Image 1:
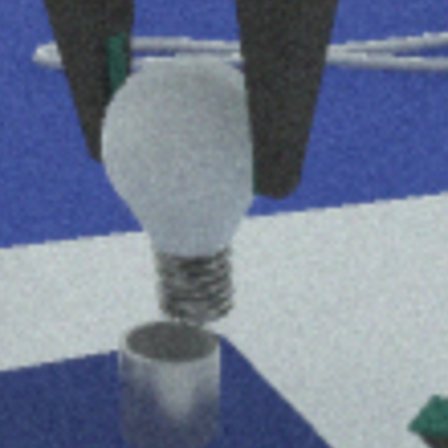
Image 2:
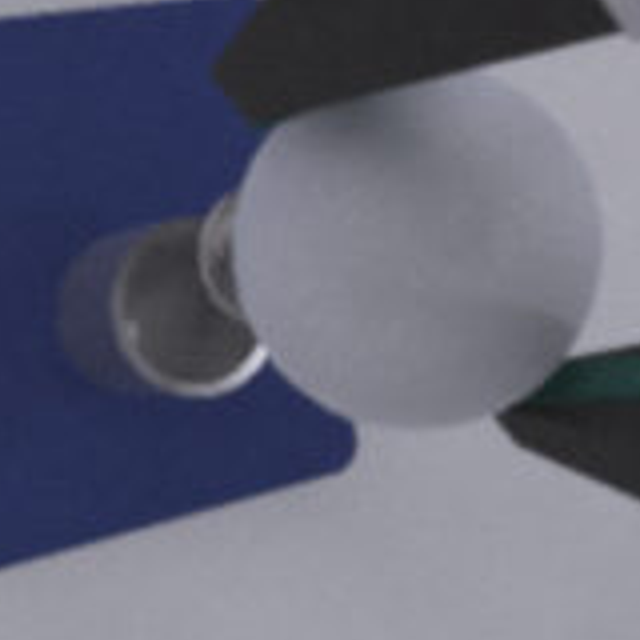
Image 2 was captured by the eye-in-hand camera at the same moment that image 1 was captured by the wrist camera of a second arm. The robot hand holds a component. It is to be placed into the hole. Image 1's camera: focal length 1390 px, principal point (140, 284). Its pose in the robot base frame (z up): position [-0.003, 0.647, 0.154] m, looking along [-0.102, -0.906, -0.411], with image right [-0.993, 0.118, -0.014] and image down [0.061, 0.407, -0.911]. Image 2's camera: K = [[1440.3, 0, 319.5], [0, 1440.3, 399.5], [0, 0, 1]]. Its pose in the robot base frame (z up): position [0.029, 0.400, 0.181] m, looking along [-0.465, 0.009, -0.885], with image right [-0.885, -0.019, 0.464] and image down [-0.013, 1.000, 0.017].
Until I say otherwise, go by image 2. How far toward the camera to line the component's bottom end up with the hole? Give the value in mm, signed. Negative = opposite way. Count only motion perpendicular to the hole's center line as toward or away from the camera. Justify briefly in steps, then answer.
Image 2: leading end at (263, 254), hole at (197, 307)
Image 1: leading end at (195, 307), hole at (169, 340)
Let g be the gap along the axis, d the offset away from image 2's camera, and s the offset downward in image 2
s ≈ -5.1 mm
In image 2 it looks 8.4 mm out along the axis: 0.39 g + 0.92 d + 0.04 s = 8.4
In image 1 it looks 7.0 mm out along the axis: 0.89 g + 0.14 d - 0.43 s = 7.0
Solving: g = 4.2 mm, d = 7.6 mm
=> 7.6
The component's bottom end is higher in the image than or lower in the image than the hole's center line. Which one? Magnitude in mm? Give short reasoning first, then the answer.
Leading end at (263, 254), hole at (197, 307)
Gap along the axis ≈ 4.2 mm
Pushed straight in, it lands at (248, 256)
Its miss has a component of 43.0 px up in the image
Scale that way ≈ 8.47 px/mm
Offset = 43.0 / 8.47 = 5.1 mm
=> 5.1 mm higher
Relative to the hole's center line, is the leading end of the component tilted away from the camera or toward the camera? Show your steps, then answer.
If it were straight, the component would be seen about 26° from end-on
It's seen about 22° from end-on
Its tail end leans 26 - 22 = 4° toward the camera, so its leading end points away from the camera
=> Away
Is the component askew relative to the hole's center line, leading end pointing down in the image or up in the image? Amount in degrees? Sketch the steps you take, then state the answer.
Leading end at (263, 254)
50 mm back along its center line: (485, 244)
If it were straight, that would be at (513, 212)
The difference has a component of 28.6 px down in the image
At about 11.7 px/mm, that's 28.6 / 11.7 = 2.4 mm
Its tail end leans asin(2.4 / 50) = 3° that way, so its leading end points up in the image
=> 3 deg up
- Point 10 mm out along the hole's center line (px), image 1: (168, 297)
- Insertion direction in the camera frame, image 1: [0.01, 0.91, 0.41]
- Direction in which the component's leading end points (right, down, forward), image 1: [0.06, 0.88, 0.47]
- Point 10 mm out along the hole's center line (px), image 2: (232, 303)
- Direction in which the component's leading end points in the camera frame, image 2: [-0.42, -0.08, 0.91]
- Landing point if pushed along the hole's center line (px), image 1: (195, 325)
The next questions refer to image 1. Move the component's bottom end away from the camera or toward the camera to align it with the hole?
Toward
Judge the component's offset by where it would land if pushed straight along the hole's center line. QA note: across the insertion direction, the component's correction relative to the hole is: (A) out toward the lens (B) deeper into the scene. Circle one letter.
A
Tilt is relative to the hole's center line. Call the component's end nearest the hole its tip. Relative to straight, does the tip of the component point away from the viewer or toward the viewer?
away
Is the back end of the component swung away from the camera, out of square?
No
